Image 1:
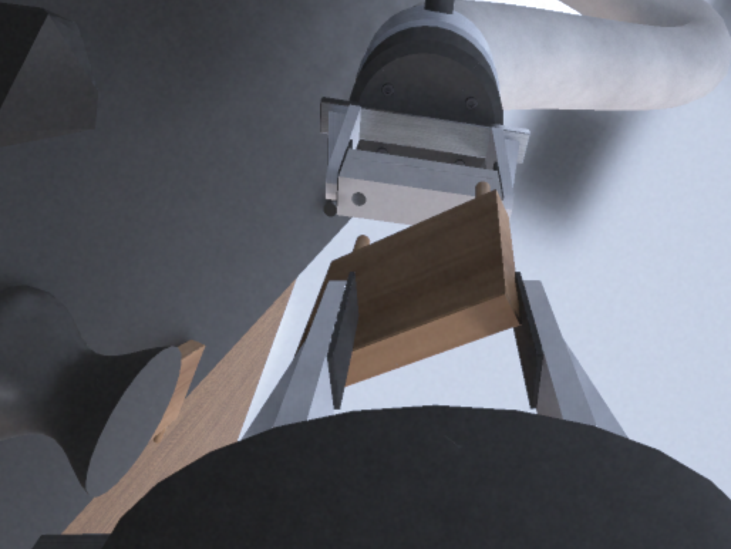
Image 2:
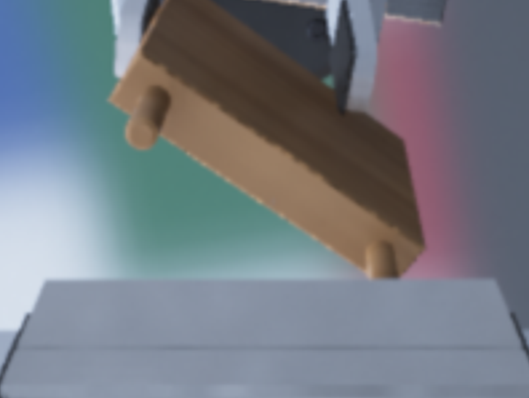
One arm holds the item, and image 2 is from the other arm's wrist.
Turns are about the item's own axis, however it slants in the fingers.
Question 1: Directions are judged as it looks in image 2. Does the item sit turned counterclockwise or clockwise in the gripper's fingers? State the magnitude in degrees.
27° clockwise
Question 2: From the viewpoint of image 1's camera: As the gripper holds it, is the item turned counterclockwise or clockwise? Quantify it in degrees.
27° counterclockwise
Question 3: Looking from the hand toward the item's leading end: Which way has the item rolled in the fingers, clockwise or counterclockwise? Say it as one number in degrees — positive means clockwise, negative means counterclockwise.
-27
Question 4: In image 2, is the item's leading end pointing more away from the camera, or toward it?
Toward
